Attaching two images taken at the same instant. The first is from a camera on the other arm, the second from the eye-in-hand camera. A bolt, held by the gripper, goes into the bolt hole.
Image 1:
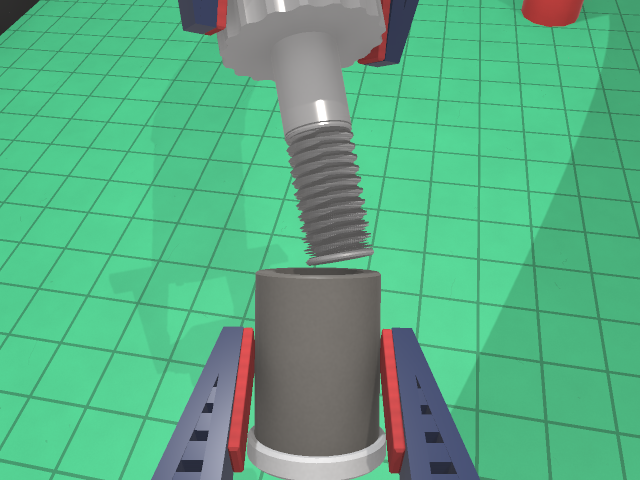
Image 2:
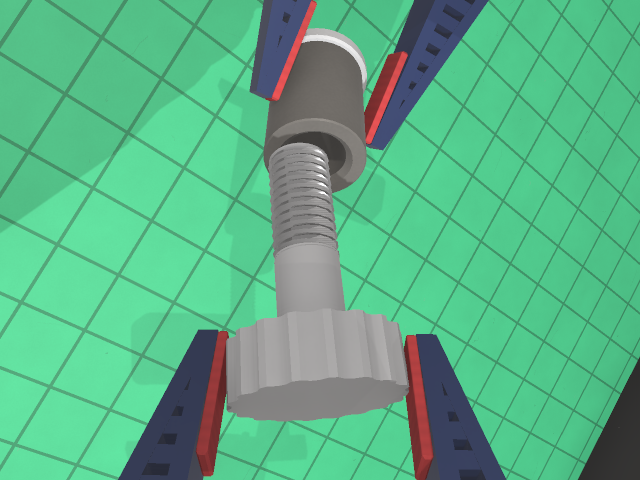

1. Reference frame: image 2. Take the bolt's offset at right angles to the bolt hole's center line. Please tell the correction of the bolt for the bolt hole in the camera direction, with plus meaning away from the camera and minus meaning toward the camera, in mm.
+2.1 mm

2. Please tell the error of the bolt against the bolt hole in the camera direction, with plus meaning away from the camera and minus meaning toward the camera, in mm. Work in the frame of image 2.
-2.1 mm

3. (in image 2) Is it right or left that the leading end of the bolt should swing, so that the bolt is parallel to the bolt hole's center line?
right

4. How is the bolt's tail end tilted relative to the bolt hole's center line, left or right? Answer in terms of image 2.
right

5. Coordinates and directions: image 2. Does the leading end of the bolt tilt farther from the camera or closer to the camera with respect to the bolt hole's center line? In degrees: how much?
closer, 10°

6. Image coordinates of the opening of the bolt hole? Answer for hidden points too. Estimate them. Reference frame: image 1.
(318, 271)

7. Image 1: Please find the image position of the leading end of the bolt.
(340, 260)

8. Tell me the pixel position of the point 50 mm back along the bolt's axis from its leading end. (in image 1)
(303, 47)

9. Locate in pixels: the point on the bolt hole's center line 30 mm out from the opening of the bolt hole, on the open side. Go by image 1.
(319, 136)

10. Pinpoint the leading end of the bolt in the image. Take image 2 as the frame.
(298, 160)

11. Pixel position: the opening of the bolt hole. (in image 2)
(314, 160)

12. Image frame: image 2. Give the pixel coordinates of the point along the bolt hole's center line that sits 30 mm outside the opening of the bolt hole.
(312, 247)

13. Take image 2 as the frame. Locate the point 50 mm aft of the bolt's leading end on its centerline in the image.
(314, 342)

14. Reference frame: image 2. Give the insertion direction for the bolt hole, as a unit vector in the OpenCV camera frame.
[0.02, -0.78, 0.63]

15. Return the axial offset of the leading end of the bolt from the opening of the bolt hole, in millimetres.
2.6 mm

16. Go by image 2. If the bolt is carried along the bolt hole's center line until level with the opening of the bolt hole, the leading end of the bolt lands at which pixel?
(298, 153)

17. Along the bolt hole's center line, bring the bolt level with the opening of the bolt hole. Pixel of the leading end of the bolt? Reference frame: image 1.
(340, 271)

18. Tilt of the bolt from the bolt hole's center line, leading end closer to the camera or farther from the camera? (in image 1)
closer
